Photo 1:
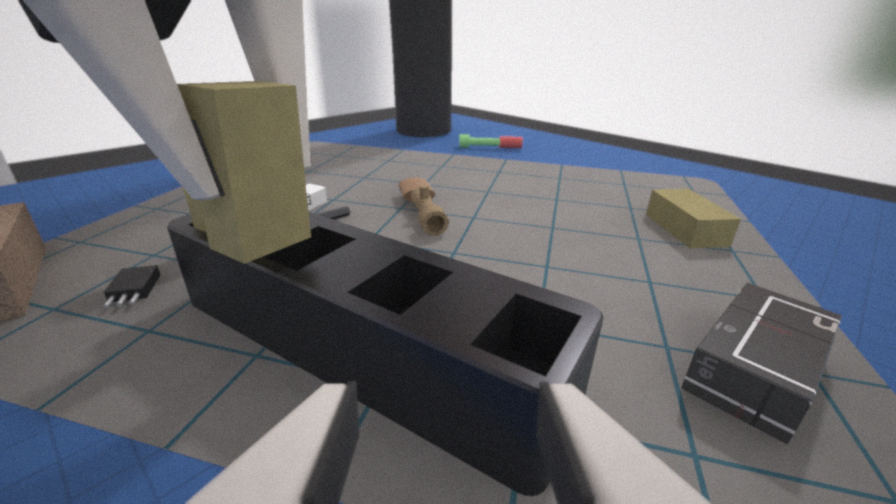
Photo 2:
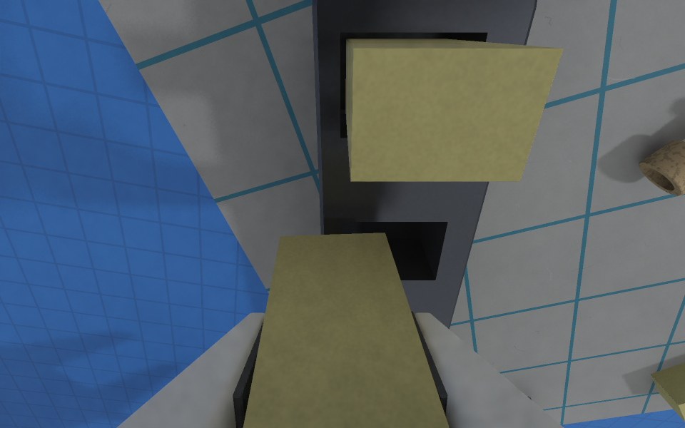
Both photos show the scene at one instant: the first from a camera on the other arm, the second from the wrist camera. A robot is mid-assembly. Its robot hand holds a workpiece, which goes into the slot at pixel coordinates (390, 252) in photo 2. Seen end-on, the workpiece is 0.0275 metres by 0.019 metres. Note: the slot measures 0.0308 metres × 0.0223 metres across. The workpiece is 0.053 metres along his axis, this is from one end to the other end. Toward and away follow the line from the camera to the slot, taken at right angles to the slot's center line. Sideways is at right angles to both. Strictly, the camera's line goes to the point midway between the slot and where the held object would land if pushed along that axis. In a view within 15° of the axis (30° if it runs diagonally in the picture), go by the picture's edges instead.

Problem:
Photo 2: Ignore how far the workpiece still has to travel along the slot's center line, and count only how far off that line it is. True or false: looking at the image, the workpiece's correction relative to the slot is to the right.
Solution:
True
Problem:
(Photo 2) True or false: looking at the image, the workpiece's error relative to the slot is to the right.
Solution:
False
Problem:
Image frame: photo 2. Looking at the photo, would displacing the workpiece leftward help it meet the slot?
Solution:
No
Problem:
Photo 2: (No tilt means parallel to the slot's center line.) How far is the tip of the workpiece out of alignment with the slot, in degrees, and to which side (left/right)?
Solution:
3 degrees, left
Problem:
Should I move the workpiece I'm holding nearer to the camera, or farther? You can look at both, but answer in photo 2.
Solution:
I should move it farther.
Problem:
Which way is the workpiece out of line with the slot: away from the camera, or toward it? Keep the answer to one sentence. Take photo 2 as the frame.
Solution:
It is out of line toward the camera.
